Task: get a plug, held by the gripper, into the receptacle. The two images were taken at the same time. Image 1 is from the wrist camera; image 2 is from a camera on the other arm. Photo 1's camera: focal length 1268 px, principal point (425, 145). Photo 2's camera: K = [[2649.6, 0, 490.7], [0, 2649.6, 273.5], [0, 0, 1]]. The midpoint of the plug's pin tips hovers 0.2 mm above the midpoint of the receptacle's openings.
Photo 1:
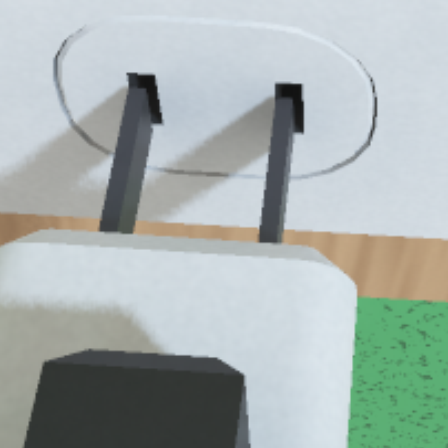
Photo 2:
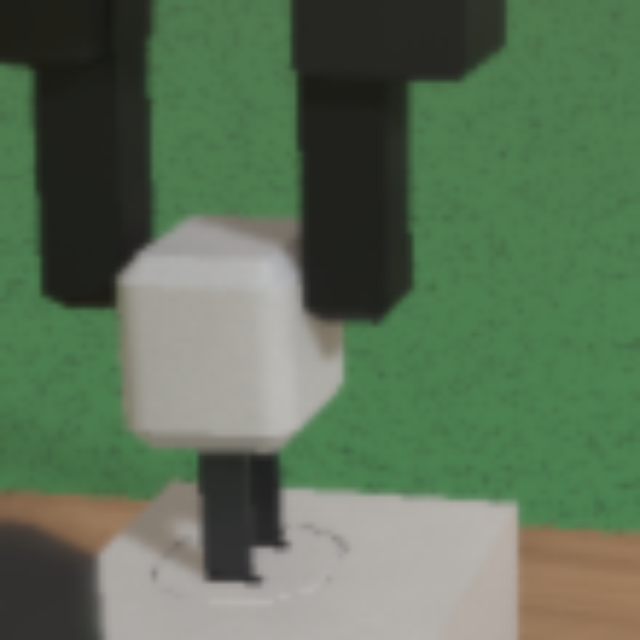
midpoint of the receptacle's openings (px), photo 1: (217, 104)
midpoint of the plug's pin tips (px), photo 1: (213, 111)
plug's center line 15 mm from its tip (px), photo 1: (190, 256)
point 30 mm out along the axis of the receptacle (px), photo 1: (167, 419)
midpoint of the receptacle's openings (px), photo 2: (249, 561)
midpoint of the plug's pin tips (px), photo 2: (244, 558)
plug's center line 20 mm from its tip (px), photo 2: (237, 409)
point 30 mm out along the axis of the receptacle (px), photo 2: (243, 336)
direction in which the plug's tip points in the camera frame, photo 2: [0.02, 0.97, 0.25]
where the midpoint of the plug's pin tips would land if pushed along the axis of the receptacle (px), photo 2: (244, 559)
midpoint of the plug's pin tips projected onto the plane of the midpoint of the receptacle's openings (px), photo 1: (214, 109)

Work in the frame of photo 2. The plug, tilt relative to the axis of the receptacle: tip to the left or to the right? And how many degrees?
1° right

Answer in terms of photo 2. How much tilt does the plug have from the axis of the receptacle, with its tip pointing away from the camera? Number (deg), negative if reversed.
0

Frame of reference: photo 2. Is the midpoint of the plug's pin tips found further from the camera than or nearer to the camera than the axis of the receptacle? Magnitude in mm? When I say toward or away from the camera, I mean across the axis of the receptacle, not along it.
1 mm further

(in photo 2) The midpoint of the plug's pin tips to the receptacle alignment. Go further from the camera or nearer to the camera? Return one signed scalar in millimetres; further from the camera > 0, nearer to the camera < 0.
-1

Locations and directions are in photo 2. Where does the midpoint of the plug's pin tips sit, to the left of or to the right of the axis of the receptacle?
left

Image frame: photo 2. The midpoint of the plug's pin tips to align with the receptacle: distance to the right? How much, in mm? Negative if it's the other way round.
+1
